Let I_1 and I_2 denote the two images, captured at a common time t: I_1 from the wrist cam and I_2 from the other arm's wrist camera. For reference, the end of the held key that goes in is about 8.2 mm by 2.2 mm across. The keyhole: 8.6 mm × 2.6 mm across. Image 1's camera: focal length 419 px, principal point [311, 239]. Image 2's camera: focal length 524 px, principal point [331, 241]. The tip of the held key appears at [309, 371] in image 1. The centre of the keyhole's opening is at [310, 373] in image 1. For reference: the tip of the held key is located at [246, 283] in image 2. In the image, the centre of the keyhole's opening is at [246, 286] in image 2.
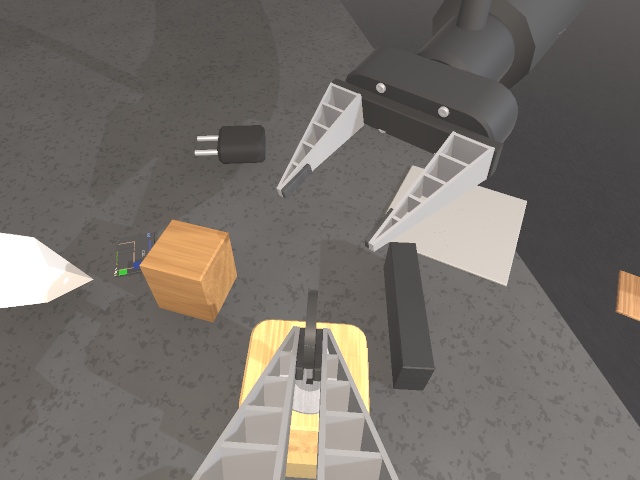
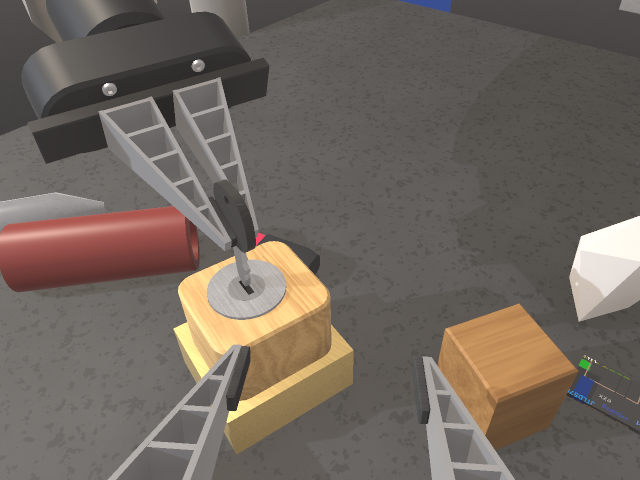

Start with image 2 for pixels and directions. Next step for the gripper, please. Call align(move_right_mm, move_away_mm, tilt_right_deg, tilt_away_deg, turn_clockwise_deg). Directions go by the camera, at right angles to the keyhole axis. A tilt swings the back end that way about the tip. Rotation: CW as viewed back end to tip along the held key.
align(-0.1, 0.0, 0, 0, 0)
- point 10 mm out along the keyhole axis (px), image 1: [310, 362]
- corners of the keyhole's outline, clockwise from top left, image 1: [307, 362], [314, 363], [312, 384], [306, 384]
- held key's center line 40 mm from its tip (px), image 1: [311, 318]
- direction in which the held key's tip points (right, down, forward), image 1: [-0.02, 0.66, 0.75]
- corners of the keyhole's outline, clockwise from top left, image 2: [238, 281], [244, 278], [254, 292], [248, 295]
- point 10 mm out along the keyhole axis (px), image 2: [243, 268]
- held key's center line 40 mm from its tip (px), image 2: [231, 200]
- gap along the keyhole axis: 1.8 mm
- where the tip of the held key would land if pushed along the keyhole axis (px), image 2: [246, 286]
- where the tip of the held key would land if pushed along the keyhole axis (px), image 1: [309, 373]
